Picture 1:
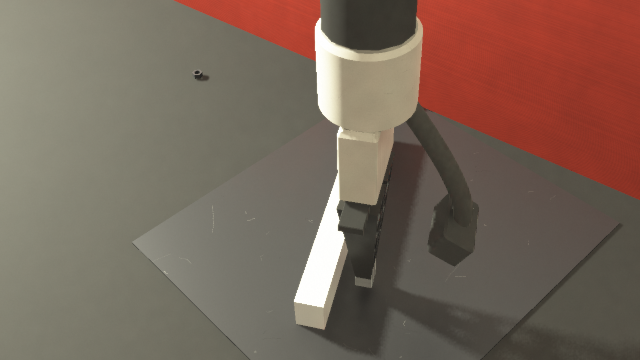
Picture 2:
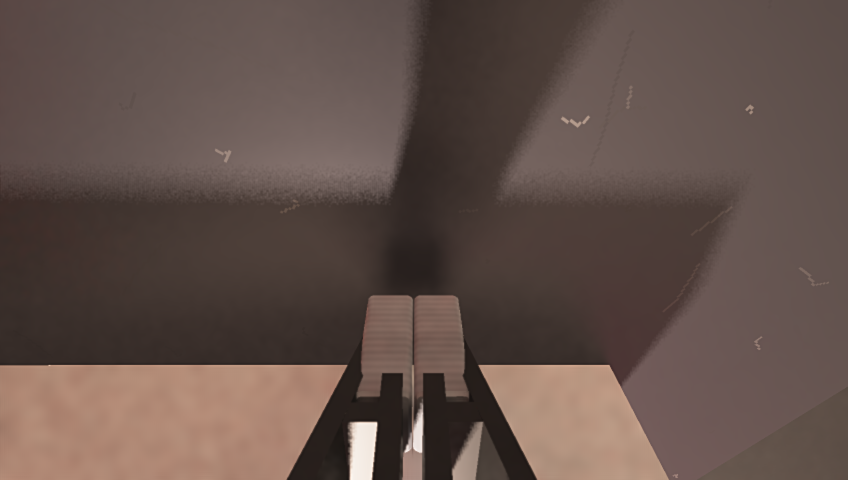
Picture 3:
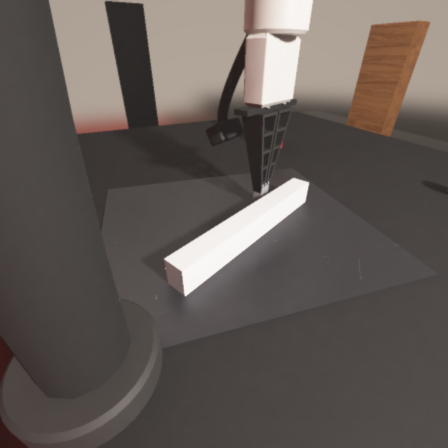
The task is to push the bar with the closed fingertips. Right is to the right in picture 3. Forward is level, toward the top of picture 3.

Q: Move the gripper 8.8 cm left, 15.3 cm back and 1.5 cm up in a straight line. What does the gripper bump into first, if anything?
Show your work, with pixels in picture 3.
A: Path of the gripper's tip: (260, 197) to (178, 265)
Height above the table: 1.0 cm to 2.5 cm
After 8.0 cm, a finger hits the bar at (238, 212).
Answer: The bar
